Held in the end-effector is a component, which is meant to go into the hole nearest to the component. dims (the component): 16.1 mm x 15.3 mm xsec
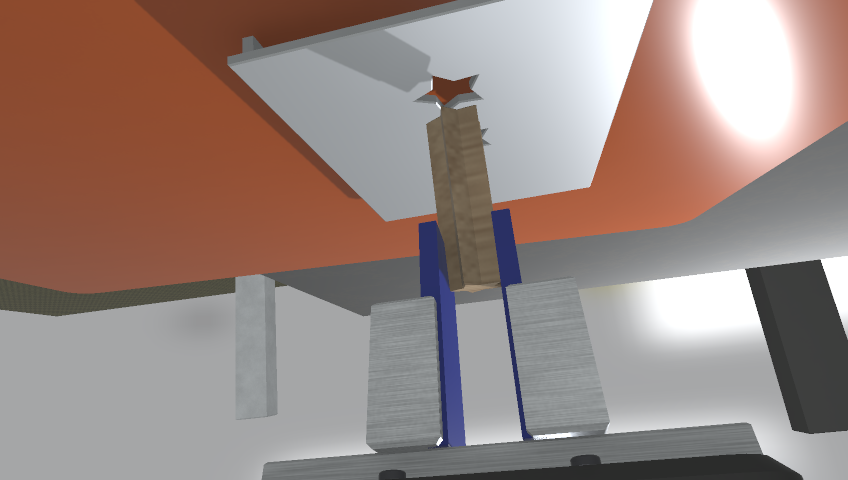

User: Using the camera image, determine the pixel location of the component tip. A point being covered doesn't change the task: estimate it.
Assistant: (454, 117)
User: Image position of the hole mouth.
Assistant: (450, 93)
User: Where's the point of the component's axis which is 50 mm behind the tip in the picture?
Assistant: (477, 287)
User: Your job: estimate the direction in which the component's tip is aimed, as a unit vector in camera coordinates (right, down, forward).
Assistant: [-0.11, -0.96, 0.27]
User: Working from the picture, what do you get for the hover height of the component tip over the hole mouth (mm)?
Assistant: 7 mm
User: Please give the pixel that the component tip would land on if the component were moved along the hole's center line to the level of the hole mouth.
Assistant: (451, 95)
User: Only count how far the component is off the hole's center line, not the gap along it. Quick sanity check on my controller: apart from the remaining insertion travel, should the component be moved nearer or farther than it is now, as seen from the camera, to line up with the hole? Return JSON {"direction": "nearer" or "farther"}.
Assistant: {"direction": "nearer"}
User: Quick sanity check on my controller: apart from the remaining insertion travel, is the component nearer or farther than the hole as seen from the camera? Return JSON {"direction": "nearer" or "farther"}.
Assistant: {"direction": "farther"}
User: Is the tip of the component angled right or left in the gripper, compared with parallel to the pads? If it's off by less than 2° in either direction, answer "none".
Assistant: none
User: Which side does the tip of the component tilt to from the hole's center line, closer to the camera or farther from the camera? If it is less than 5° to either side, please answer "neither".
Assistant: neither
